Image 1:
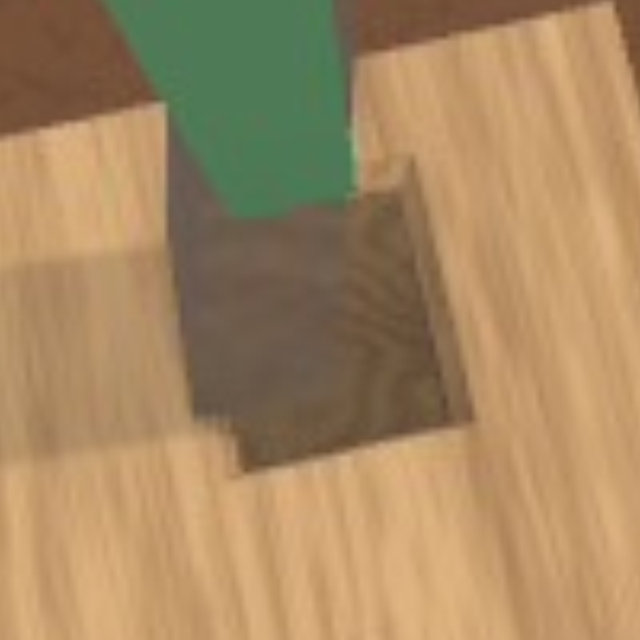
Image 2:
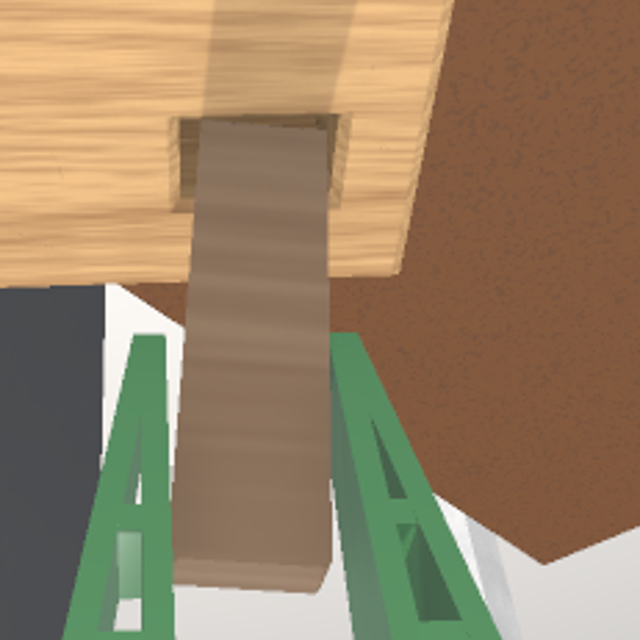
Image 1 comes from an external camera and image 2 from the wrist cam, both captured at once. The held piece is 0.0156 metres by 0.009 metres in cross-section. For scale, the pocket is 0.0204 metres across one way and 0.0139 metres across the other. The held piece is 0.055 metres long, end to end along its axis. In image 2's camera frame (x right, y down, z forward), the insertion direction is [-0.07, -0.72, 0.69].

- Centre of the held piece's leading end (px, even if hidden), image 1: (247, 315)
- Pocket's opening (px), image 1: (317, 314)
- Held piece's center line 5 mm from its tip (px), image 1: (249, 272)
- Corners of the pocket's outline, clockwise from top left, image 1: (187, 219), (395, 172), (450, 410), (236, 461)
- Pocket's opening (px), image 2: (258, 164)
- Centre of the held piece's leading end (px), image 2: (260, 146)
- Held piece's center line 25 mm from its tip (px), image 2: (255, 313)
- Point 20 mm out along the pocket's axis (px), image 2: (271, 276)
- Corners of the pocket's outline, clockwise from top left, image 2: (179, 124), (340, 121), (330, 201), (180, 205)
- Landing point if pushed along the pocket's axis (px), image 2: (260, 138)
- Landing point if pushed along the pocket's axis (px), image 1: (251, 328)

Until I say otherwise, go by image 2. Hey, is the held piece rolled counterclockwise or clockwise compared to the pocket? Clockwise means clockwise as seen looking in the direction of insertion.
Clockwise

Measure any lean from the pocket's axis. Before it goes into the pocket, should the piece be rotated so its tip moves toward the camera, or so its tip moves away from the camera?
It should be rotated so its tip moves away from the camera.

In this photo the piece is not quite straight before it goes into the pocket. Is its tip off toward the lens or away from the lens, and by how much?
Toward the lens, 8°

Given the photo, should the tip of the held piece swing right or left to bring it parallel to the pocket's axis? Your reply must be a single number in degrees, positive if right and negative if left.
-7

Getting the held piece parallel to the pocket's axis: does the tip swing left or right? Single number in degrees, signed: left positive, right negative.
7

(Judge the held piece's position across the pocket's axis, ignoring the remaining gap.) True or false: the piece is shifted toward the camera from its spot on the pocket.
True

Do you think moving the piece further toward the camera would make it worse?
Yes

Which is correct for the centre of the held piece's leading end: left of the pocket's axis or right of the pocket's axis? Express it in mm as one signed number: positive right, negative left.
0.7
